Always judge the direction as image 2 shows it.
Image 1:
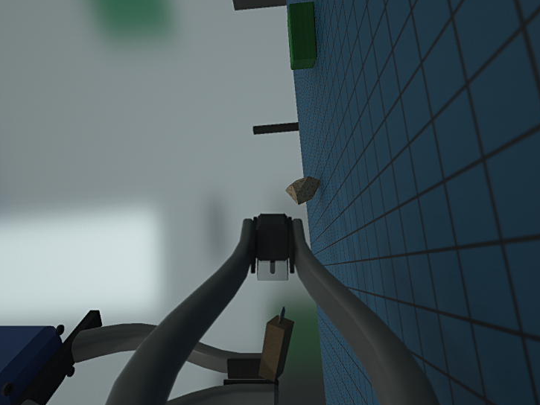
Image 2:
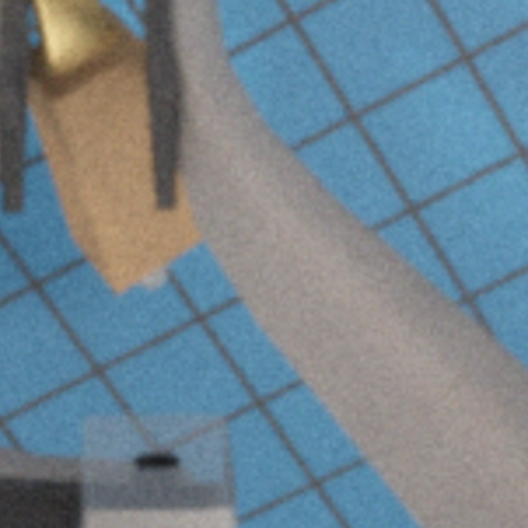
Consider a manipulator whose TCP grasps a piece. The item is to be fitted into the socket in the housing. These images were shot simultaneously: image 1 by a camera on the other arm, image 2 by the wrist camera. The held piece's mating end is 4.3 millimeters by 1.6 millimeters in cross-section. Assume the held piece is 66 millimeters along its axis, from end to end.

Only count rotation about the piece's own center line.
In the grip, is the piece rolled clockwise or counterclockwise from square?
counterclockwise
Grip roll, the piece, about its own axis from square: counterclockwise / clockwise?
counterclockwise
